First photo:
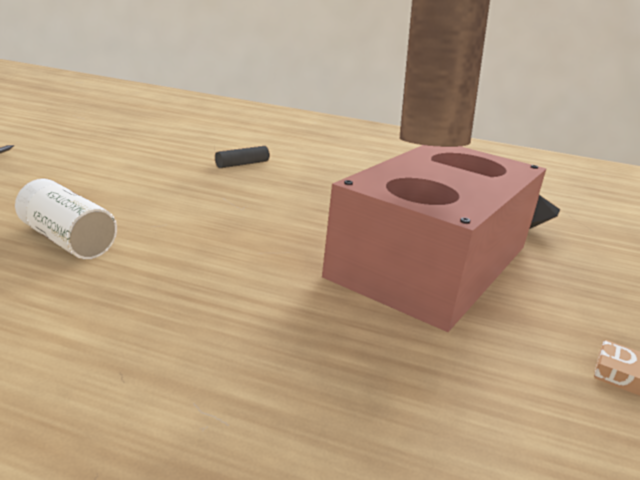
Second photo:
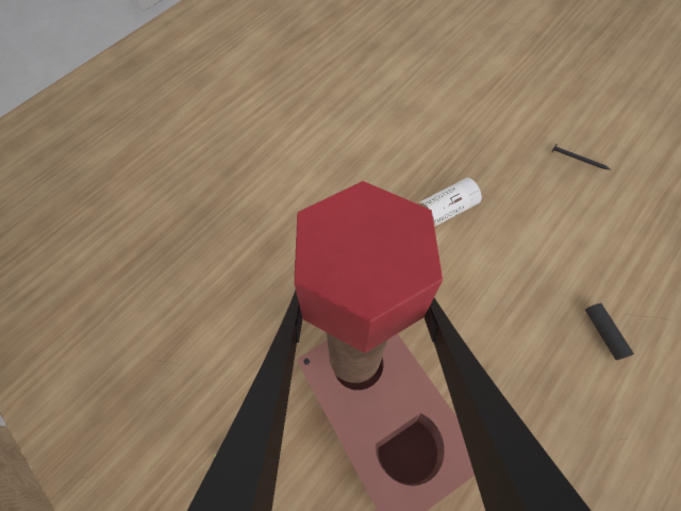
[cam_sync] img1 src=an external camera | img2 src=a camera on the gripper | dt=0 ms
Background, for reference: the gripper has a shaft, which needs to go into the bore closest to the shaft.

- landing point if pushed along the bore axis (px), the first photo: [424, 190]
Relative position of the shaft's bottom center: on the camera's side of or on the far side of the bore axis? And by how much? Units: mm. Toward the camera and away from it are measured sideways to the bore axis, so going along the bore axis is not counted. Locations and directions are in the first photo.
far side, 0.9 mm
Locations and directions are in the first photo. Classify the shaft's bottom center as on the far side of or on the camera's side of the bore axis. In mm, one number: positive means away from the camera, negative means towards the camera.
+0.9
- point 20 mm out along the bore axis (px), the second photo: [355, 355]
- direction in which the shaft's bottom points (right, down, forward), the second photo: [0.00, 0.49, 0.87]
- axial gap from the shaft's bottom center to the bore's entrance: 23.9 mm
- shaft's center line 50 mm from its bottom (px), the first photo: [448, 18]
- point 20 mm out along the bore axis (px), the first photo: [430, 148]
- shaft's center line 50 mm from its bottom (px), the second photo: [357, 330]
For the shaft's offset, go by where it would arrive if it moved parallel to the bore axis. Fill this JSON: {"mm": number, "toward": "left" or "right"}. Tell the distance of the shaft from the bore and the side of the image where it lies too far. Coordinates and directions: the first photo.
{"mm": 1.1, "toward": "right"}
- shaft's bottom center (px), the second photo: [354, 356]
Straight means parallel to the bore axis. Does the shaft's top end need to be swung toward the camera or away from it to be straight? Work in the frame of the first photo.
The top end needs to be swung toward the camera.
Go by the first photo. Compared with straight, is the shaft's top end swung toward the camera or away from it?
The top end is swung away from the camera.
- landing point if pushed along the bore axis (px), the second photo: [358, 365]
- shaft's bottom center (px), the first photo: [434, 140]
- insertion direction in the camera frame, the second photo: [0.12, 0.48, 0.87]
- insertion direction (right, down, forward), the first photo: [-0.09, 0.89, 0.44]
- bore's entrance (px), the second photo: [357, 363]
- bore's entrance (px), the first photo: [422, 190]
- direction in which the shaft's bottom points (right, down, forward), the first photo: [-0.04, 0.94, 0.35]
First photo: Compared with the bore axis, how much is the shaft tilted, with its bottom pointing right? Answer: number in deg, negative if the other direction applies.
+4
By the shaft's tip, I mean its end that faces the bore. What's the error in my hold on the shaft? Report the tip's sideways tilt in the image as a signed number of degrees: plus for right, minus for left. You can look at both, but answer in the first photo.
4°
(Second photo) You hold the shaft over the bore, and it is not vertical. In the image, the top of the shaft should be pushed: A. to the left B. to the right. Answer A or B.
A
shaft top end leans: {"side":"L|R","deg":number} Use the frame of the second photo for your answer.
{"side":"R","deg":7}
